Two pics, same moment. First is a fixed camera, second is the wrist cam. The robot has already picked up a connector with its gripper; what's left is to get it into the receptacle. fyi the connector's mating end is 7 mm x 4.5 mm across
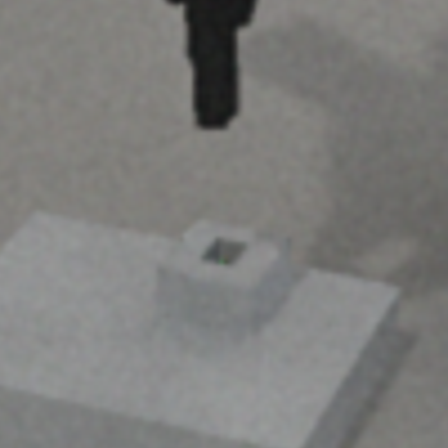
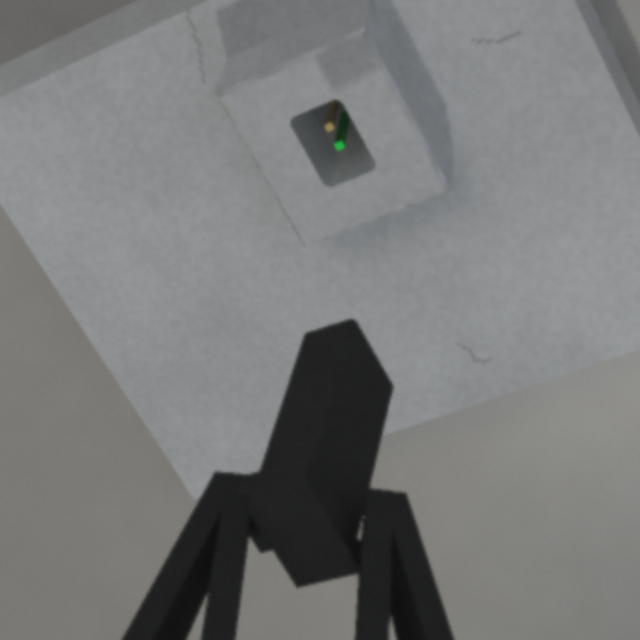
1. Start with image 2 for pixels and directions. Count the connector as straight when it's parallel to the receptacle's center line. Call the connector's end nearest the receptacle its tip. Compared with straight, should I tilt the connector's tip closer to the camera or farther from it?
Farther from the camera.

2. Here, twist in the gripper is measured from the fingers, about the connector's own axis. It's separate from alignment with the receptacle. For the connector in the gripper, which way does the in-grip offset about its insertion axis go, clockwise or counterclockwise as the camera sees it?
counterclockwise

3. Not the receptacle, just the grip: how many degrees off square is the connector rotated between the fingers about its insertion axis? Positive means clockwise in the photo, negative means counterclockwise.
-32°

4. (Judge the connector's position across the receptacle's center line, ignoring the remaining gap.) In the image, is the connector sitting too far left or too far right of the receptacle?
Right

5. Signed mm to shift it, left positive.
4.1 mm

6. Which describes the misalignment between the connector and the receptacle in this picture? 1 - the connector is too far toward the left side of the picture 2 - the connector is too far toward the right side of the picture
2

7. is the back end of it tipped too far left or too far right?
left

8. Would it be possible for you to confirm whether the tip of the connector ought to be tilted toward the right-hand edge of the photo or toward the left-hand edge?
It ought to be tilted toward the left-hand edge.

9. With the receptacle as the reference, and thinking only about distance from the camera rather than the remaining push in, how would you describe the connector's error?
Further from the camera than the target

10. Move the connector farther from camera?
No

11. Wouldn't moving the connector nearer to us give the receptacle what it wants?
Yes
